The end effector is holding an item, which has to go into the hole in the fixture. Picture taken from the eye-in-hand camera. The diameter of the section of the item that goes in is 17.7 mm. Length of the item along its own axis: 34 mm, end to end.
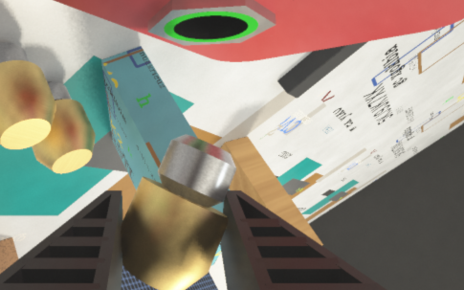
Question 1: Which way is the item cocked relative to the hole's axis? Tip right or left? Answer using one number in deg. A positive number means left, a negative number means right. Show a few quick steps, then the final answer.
Tip at x=207, y=144
30 mm back along its center line: x=159, y=259
If it were straight, that would be at x=210, y=271
The difference has a component of 51.5 px left
At about 4.17 px/mm, that's 51.5 / 4.17 = 12.4 mm
Its rear end leans asin(12.4 / 30) = 24° that way, so its tip points right
Final answer: -24
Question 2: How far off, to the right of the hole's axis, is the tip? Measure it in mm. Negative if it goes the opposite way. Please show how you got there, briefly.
Tip at x=207, y=144, hole at x=210, y=28
Gap along the axis ≈ 27.7 mm
Pushed straight in, it lands at x=204, y=39
Its miss has a component of 5.9 px left
Scale that way ≈ 3.94 px/mm
Offset = 5.9 / 3.94 = 1.5 mm
Final answer: -1.5
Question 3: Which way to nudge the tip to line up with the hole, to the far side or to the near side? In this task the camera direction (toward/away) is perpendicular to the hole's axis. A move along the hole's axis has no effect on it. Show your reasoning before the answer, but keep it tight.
Tip at x=207, y=144, hole at x=210, y=28
Gap along the axis ≈ 27.7 mm
Pushed straight in, it lands at x=204, y=39
Its miss has a component of 10.9 px to the far side
Scale that way ≈ 1.21 px/mm
Offset = 10.9 / 1.21 = 9.0 mm
Final answer: near side
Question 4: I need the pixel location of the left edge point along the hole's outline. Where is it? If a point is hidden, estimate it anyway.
x=173, y=30
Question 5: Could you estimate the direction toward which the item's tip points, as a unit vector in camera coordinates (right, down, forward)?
[0.41, -0.90, 0.16]
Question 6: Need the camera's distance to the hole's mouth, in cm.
10.3 cm
